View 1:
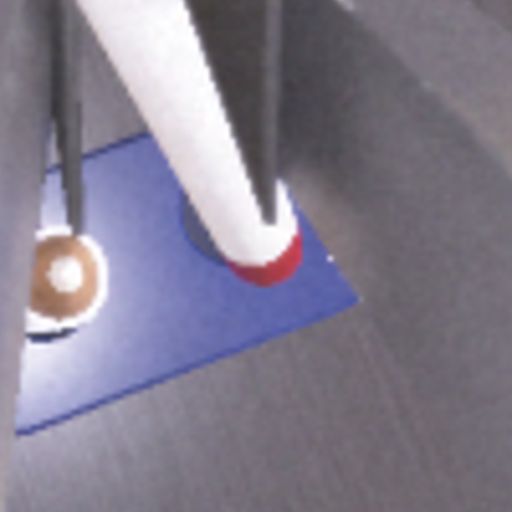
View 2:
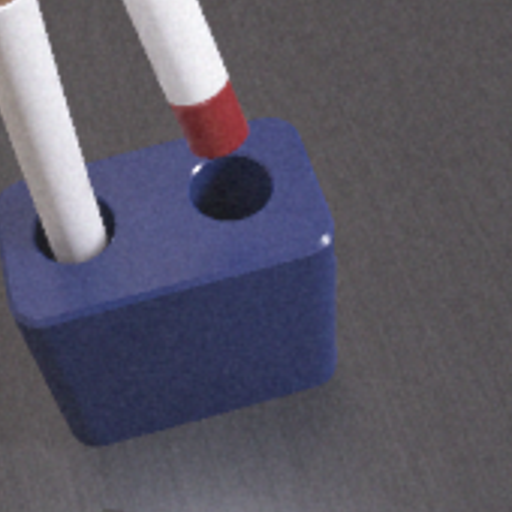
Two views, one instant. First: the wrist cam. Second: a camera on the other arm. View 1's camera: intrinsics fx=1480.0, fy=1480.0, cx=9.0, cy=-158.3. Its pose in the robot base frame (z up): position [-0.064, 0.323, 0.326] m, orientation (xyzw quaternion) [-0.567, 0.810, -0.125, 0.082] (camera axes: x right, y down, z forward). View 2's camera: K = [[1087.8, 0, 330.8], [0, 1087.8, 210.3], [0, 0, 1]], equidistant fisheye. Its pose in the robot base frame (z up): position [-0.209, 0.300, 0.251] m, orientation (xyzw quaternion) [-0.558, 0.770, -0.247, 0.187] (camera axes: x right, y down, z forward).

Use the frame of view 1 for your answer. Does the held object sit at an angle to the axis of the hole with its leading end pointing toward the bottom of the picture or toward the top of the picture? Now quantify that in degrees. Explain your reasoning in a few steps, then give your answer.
Leading end at (263, 247)
50 mm back along its center line: (213, 143)
If it were straight, that would be at (332, 234)
The difference has a component of 92.9 px toward the top of the picture
At about 8.1 px/mm, that's 92.9 / 8.1 = 11.5 mm
Its rear end leans asin(11.5 / 50) = 13° that way, so its leading end points toward the bottom of the picture
Answer: 13° down
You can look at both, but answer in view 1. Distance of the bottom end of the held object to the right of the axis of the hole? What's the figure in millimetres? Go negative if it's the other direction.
0.8
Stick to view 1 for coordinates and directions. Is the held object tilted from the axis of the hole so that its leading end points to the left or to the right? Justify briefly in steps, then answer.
Leading end at (263, 247)
50 mm back along its center line: (213, 143)
If it were straight, that would be at (332, 234)
The difference has a component of 109.4 px to the left
At about 7.88 px/mm, that's 109.4 / 7.88 = 13.9 mm
Its rear end leans asin(13.9 / 50) = 16° that way, so its leading end points to the right
Answer: Right
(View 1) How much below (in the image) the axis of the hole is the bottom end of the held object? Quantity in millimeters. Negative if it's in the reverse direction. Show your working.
Leading end at (263, 247), hole at (233, 210)
Gap along the axis ≈ 23.6 mm
Pushed straight in, it lands at (240, 252)
Its miss has a component of 42.4 px toward the bottom of the picture
Scale that way ≈ 5.99 px/mm
Offset = 42.4 / 5.99 = 7.1 mm
Answer: 7.1
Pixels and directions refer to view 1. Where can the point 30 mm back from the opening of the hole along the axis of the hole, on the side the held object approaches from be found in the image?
(263, 198)
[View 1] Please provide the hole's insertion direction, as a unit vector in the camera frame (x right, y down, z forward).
[-0.01, 0.30, 0.96]
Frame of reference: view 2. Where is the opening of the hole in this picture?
(230, 186)
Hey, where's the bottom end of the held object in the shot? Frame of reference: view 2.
(221, 142)
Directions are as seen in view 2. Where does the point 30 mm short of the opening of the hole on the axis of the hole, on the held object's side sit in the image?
(217, 93)
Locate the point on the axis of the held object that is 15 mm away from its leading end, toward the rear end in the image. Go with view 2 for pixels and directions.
(194, 81)
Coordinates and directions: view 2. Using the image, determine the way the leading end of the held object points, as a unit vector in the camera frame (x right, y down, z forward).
[0.28, 0.74, 0.61]
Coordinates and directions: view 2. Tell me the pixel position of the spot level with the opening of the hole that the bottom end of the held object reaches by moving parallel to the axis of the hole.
(231, 212)
